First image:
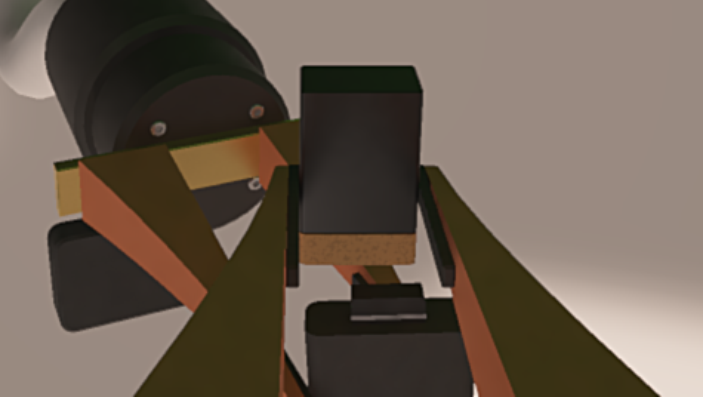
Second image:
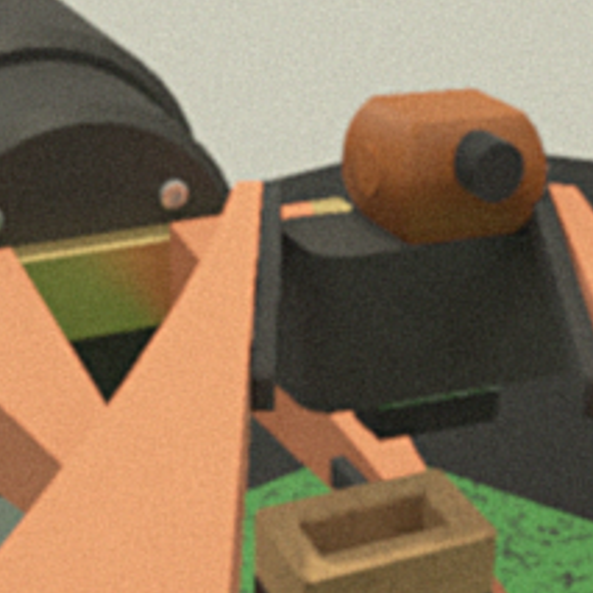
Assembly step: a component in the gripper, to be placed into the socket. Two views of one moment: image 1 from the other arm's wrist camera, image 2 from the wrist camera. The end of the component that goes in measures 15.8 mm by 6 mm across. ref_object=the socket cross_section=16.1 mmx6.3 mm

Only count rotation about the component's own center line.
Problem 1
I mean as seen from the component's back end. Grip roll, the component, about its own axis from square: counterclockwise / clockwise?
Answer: Counterclockwise
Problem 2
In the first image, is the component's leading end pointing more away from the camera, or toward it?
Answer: Toward
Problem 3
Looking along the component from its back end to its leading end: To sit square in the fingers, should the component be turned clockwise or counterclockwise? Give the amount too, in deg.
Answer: 26.8° clockwise
